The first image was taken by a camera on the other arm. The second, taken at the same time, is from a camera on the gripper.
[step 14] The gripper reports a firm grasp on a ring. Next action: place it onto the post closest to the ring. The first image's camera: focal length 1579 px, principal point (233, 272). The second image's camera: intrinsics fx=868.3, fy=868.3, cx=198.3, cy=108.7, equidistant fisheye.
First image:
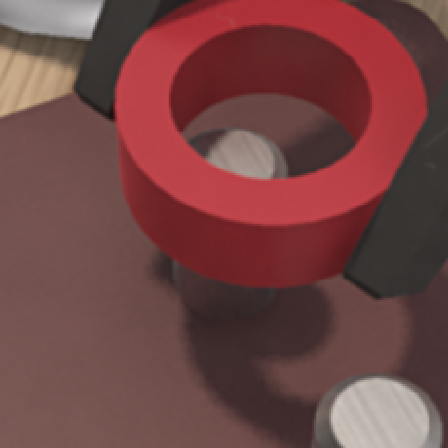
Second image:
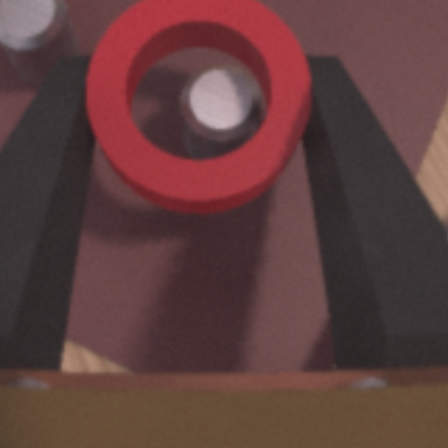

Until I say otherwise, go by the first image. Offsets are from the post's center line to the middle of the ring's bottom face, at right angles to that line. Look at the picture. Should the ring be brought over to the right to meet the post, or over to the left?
left

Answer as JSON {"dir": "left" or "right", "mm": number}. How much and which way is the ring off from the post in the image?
{"dir": "right", "mm": 5}
